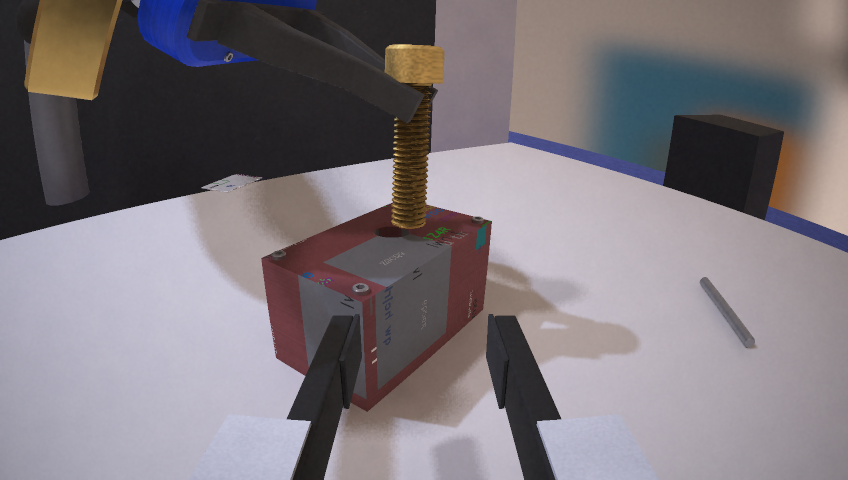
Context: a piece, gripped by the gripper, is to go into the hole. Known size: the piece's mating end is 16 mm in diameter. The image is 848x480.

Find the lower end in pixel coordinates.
(408, 223)

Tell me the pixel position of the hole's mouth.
(391, 229)

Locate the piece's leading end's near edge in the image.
(408, 229)

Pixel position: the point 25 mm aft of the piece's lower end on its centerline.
(410, 169)

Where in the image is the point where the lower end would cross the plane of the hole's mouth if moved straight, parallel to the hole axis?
(408, 236)

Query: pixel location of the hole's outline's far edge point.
(392, 223)

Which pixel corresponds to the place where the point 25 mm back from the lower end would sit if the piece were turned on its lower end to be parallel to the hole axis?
(409, 170)

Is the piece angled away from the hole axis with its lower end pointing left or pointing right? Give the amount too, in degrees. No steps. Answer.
1 deg left

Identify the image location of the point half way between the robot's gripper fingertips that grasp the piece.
(423, 105)

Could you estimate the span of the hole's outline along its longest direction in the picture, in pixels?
35

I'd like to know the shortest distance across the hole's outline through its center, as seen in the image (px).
13

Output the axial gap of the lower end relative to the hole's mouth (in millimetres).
6.4

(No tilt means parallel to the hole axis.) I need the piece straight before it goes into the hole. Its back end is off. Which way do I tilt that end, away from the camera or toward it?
Toward the camera.

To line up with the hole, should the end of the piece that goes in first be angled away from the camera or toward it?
away

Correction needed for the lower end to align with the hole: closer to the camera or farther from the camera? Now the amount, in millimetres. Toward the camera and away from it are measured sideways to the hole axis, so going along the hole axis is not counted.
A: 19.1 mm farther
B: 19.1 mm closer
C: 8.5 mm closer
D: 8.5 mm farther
D

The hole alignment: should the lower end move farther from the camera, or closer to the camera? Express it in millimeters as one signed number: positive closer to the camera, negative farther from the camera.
-8.5
